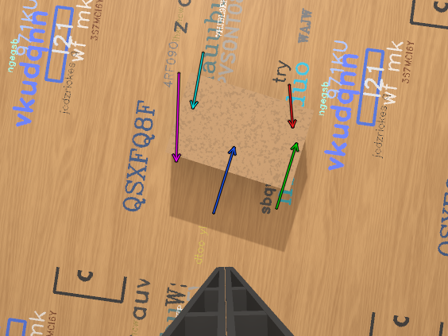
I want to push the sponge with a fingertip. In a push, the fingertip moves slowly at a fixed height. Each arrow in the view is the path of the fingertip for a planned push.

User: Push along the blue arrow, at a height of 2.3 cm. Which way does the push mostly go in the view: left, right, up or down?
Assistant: up

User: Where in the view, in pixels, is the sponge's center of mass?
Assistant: (238, 132)

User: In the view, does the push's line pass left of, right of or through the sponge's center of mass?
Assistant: Through it

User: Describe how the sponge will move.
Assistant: It slides along with almost no turn.
